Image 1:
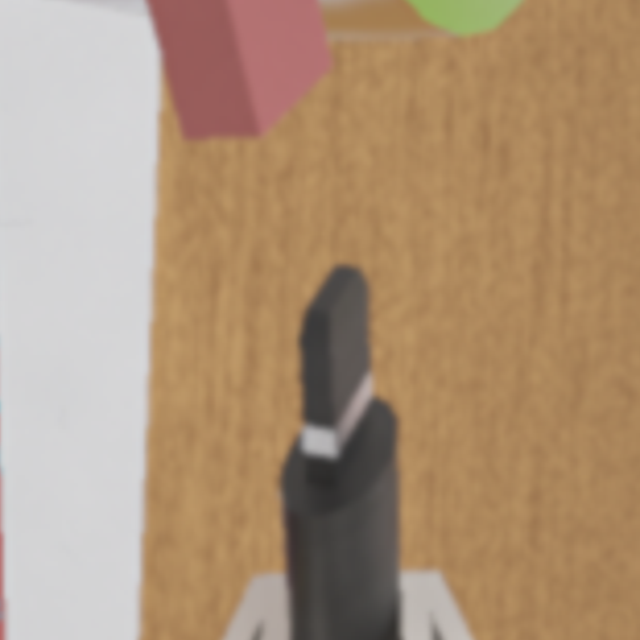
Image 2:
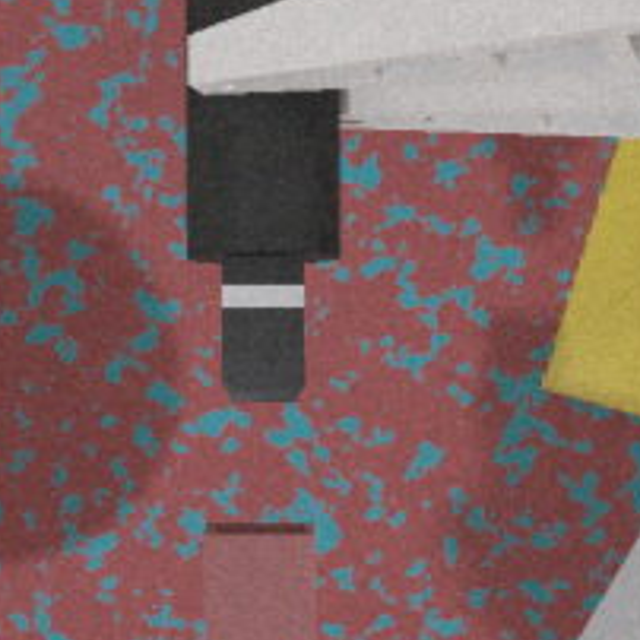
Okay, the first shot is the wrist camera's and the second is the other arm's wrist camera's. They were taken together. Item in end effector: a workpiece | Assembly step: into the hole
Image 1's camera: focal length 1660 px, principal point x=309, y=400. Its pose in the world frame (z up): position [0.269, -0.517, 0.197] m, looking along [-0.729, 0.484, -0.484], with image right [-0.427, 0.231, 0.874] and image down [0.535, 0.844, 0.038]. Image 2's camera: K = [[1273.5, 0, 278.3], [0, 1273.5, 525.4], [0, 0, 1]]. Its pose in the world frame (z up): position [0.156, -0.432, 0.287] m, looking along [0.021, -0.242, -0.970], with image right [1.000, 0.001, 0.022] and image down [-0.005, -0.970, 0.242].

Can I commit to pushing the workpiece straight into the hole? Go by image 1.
Not yet. Tilt the workpiece's rear end 9° to the right and 6° nearer to the camera, pivoting on its leading end. Turn it 4° anticlockwise, as seen from its rear end. Shift the workpiece 0.002 m to the left and 0.002 m further from the camera. Then push it straight in.

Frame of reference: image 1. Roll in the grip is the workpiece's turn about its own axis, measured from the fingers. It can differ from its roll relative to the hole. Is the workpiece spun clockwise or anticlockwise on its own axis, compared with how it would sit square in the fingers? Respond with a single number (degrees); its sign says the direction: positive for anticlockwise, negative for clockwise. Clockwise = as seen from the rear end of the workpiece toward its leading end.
19
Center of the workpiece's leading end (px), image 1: x=333, y=287
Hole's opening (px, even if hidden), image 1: x=259, y=102
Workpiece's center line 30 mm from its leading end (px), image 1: x=344, y=552
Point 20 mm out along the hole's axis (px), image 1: x=310, y=313
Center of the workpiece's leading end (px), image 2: x=263, y=402
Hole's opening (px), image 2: x=259, y=528
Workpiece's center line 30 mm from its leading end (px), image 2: x=263, y=160
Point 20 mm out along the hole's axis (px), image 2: x=259, y=375
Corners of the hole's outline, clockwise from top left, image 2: x=218, y=525, x=302, y=525, x=302, y=531, x=216, y=531
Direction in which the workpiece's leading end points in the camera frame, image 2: [0.00, 1.00, 0.04]
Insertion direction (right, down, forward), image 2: [0.00, 0.98, 0.22]
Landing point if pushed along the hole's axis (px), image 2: x=264, y=534
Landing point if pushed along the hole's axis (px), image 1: x=290, y=104
